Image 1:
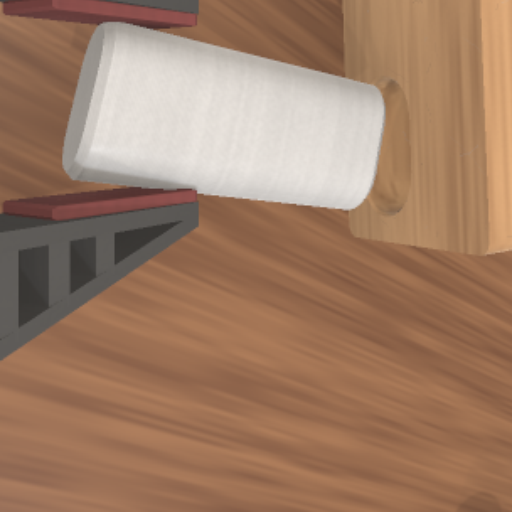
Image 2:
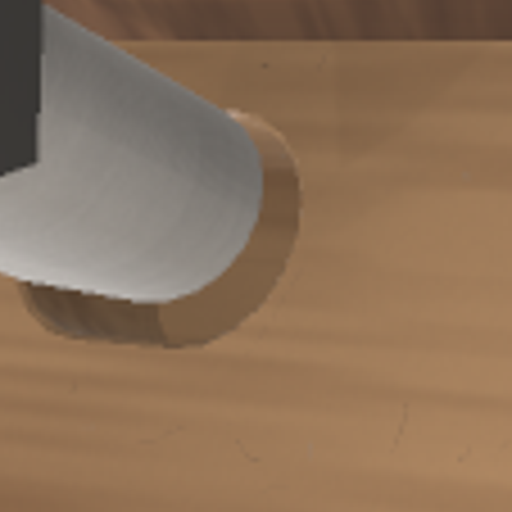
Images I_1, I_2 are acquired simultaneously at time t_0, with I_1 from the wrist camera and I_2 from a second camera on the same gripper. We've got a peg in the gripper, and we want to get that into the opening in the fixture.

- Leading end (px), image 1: (363, 147)
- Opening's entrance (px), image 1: (384, 146)
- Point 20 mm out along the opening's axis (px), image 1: (291, 150)
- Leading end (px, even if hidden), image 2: (120, 195)
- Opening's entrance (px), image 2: (153, 224)
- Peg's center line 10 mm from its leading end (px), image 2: (46, 160)
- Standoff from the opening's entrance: 4 mm
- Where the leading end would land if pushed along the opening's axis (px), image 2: (157, 208)
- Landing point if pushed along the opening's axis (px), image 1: (381, 146)

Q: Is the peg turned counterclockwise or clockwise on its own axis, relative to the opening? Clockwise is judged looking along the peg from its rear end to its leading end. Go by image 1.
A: Clockwise

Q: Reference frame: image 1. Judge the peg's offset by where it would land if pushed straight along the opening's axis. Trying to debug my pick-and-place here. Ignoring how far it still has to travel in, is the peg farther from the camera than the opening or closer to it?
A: Farther

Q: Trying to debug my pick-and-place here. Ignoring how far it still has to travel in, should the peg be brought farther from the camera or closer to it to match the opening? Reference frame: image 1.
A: Closer

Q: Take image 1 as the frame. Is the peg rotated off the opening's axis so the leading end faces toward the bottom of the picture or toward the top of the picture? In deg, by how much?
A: 11° down

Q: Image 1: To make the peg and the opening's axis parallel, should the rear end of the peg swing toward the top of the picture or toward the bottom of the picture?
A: Down

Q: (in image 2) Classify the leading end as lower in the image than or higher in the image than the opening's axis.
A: Higher

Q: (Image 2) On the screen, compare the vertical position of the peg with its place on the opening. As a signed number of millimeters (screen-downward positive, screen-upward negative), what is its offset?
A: -1 mm

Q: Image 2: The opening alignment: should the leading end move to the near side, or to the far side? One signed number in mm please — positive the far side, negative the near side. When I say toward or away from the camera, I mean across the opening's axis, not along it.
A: 0

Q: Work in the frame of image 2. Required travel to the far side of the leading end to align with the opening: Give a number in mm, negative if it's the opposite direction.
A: 0
